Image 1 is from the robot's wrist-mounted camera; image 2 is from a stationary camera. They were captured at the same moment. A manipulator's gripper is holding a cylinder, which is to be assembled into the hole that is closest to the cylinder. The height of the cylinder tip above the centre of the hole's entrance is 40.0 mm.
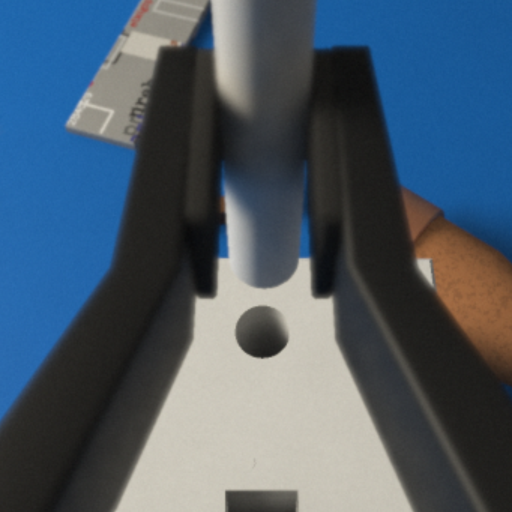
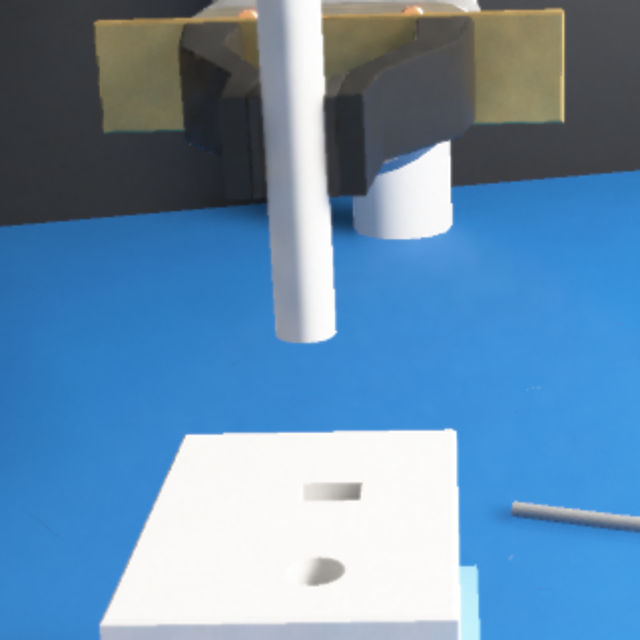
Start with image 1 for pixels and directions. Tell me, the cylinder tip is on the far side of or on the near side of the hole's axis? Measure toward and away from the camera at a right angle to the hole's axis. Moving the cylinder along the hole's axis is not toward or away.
near side

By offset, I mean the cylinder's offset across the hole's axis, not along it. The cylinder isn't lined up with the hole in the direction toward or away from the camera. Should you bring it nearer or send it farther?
Farther
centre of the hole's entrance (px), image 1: (262, 331)
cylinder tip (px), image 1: (264, 256)
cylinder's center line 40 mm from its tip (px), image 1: (264, 65)
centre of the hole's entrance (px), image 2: (316, 571)
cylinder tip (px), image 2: (305, 333)
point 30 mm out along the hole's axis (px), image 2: (307, 404)
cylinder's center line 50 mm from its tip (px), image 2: (289, 24)
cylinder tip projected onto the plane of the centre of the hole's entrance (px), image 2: (317, 552)
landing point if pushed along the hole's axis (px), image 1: (264, 366)
